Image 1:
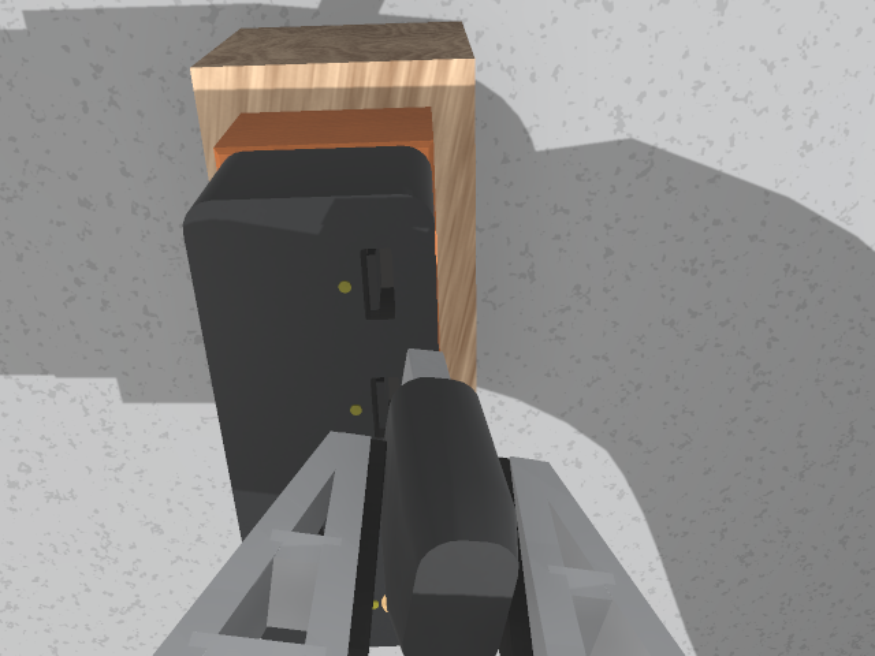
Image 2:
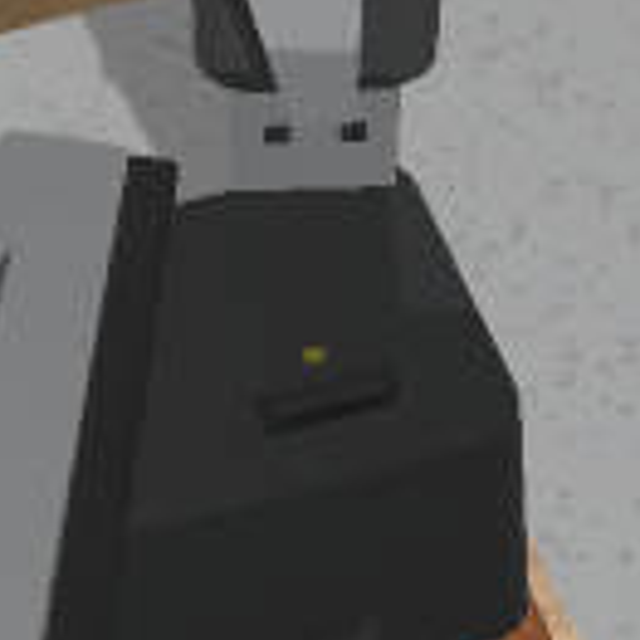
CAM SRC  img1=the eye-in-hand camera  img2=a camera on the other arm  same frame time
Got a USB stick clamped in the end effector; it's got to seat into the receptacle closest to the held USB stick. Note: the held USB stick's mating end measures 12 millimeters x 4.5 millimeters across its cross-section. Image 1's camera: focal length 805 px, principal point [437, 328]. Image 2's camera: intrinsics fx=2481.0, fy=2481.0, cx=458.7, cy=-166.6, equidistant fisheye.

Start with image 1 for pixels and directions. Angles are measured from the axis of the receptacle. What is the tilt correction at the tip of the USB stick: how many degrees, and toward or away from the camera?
5° toward the camera
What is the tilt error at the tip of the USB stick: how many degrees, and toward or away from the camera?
5° away from the camera
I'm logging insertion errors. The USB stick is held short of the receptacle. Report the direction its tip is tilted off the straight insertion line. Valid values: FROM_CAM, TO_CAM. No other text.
FROM_CAM
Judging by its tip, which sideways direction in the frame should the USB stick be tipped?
Right
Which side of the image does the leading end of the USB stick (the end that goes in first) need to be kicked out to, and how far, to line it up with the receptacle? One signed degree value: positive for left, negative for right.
-5°
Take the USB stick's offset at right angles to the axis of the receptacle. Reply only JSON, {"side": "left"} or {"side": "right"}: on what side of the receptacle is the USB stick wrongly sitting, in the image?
{"side": "right"}
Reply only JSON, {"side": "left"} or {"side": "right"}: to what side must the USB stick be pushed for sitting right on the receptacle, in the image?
{"side": "left"}
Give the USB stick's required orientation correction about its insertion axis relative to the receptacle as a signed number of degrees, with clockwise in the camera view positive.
-12°
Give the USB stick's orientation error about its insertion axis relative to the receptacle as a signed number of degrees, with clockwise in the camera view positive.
12°
